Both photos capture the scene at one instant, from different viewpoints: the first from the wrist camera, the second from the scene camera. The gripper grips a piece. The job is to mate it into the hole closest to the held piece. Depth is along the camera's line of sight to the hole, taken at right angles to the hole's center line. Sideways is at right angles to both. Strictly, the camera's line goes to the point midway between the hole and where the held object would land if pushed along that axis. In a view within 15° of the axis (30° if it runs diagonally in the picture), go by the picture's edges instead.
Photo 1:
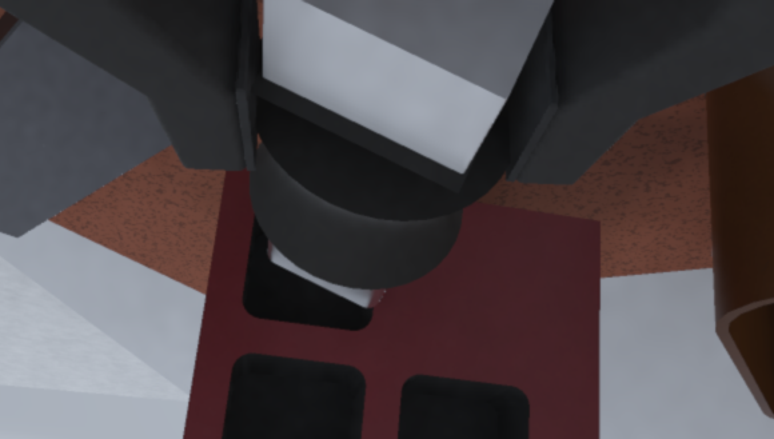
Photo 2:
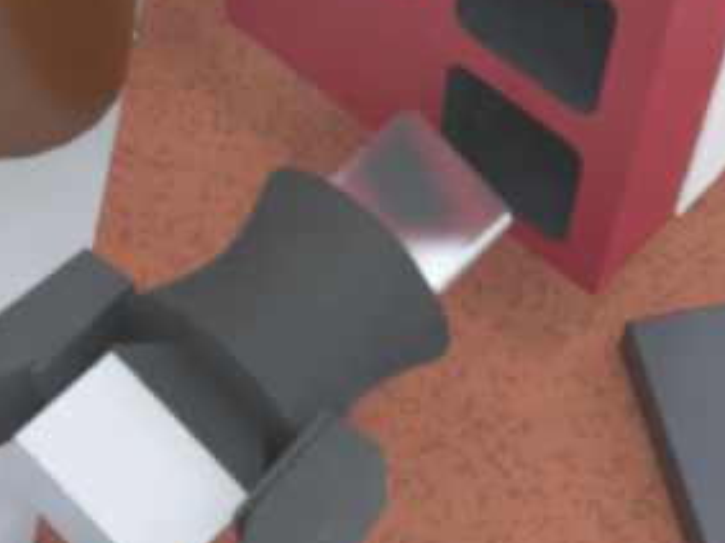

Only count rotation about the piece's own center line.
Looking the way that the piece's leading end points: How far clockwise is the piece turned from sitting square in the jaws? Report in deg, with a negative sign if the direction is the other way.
24
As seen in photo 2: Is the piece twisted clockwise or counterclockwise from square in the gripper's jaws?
clockwise
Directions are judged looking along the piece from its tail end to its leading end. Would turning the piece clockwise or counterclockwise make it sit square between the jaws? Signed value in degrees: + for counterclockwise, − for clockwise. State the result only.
24
